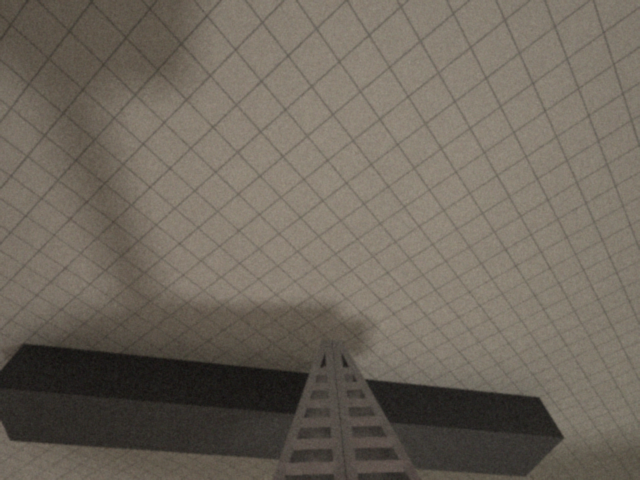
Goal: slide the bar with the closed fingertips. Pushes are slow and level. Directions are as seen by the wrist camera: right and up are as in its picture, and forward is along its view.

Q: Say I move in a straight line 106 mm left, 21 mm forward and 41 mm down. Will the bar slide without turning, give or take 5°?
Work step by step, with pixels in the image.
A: The push goes from (331, 343) to (96, 419).
In the image, it goes mostly left.
The center of mass is at (300, 416). Projected to the push's height, it's at (300, 424).
The push's line passes above the center of mass.
Pushing left, above the center of mass, turns it counterclockwise.
Answer: No.

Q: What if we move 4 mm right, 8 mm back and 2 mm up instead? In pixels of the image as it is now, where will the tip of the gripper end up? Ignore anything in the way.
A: (341, 343)

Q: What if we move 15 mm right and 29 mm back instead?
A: (381, 370)

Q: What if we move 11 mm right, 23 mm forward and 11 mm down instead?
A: (353, 353)

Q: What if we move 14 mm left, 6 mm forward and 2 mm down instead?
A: (297, 343)
